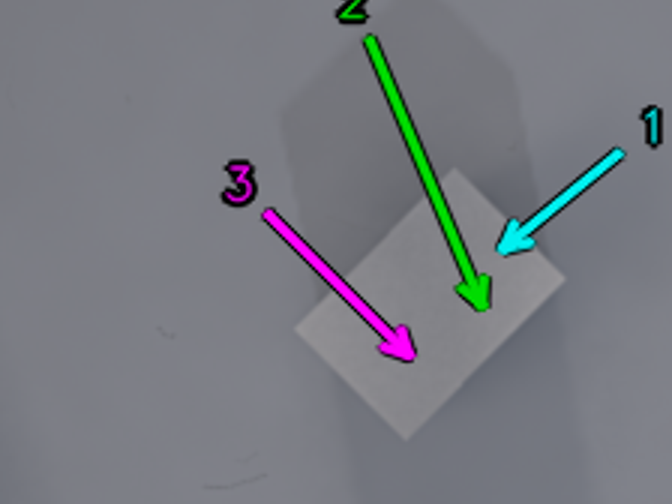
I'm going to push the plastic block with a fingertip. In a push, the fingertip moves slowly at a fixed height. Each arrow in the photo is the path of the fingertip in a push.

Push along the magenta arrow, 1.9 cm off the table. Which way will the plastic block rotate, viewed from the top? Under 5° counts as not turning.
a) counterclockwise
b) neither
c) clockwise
a
